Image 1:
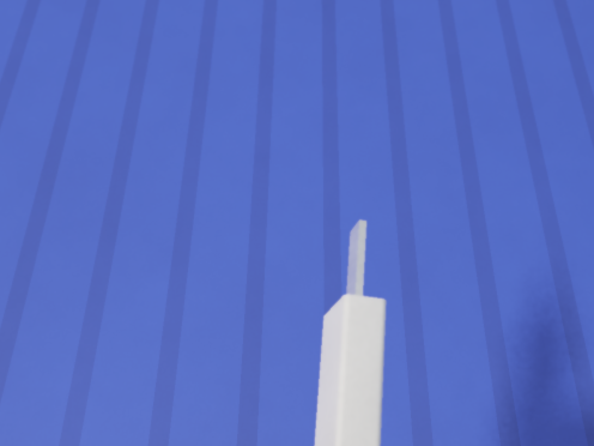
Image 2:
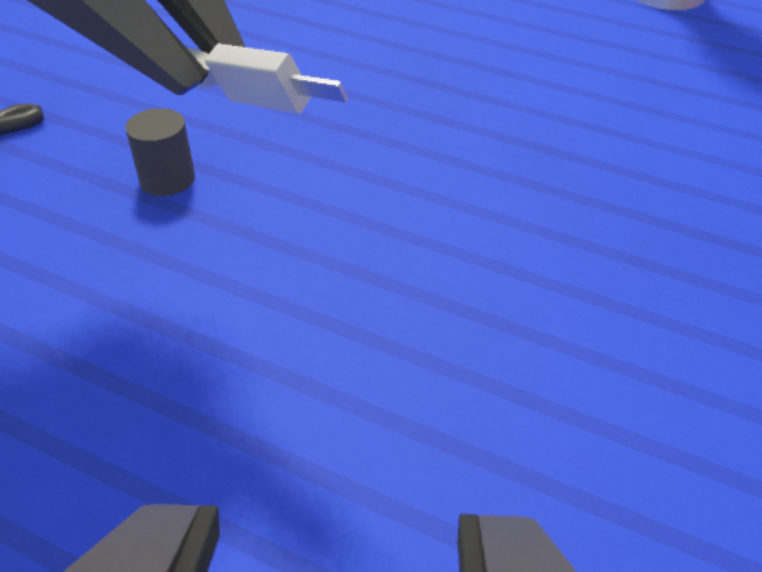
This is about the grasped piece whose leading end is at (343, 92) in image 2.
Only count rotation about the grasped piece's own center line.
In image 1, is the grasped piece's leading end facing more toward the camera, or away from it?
Away
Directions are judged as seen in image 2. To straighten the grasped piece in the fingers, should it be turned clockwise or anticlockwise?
Clockwise
